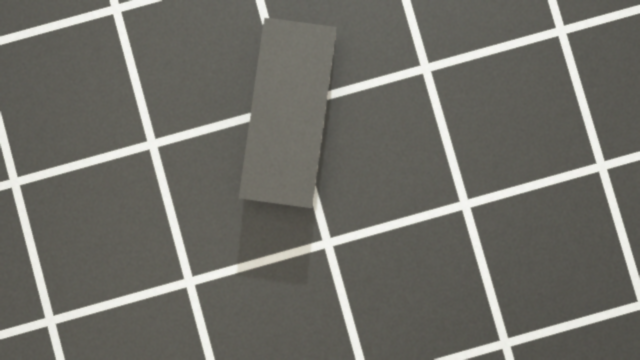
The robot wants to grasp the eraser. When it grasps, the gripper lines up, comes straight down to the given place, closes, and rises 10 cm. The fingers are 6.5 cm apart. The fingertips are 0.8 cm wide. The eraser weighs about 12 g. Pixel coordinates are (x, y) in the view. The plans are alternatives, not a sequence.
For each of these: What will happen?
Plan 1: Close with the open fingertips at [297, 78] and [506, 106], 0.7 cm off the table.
A finger hits the eraser on the way in.
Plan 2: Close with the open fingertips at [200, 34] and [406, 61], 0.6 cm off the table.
It's held firmly, and lifts cleanly.
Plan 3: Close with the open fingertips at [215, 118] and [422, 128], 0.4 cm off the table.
It's held firmly, and lifts cleanly.
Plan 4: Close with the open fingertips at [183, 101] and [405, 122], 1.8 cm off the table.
The fingers miss it, and close on air.
